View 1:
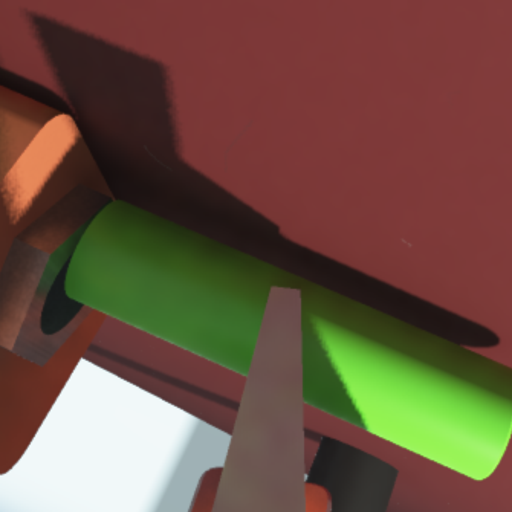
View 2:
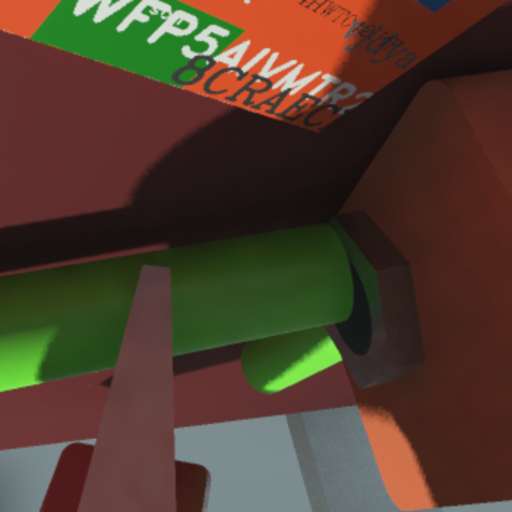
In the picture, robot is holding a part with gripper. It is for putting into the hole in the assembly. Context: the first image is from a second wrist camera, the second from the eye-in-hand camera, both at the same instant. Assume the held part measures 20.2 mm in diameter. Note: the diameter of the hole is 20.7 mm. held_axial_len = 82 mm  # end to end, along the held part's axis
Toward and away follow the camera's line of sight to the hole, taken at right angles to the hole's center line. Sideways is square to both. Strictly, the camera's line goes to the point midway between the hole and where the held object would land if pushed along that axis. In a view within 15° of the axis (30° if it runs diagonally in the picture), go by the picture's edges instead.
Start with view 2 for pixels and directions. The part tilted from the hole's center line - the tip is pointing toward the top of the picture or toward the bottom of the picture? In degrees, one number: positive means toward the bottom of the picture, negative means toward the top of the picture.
1
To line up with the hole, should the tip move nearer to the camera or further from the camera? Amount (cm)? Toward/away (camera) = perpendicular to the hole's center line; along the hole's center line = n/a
nearer, 0.32 cm
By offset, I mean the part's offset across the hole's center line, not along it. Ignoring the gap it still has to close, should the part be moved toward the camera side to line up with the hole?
Yes
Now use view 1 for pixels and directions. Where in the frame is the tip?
(97, 248)
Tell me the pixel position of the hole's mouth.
(76, 282)
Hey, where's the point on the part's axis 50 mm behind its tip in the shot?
(337, 353)
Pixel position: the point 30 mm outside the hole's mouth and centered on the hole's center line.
(219, 349)
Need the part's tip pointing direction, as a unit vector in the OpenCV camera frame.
[-0.92, -0.38, 0.08]
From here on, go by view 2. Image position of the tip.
(331, 271)
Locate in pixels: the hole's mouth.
(346, 301)
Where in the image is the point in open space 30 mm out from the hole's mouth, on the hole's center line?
(202, 333)
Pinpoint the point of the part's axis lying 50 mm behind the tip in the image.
(90, 315)
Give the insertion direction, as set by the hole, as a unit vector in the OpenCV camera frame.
[0.97, -0.13, 0.22]
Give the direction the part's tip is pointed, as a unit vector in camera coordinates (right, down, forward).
[0.97, -0.11, 0.22]
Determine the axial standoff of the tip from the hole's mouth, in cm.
0.03 cm
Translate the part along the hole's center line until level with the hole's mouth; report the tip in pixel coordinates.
(332, 271)
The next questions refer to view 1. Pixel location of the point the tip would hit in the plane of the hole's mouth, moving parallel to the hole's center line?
(96, 247)
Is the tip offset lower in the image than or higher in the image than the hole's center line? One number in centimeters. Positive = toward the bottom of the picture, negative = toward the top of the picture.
-0.72
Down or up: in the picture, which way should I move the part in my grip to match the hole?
down
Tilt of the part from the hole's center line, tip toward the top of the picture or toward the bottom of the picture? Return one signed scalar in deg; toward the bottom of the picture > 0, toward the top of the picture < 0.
1
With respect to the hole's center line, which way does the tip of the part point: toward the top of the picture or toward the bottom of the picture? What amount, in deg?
down, 1°
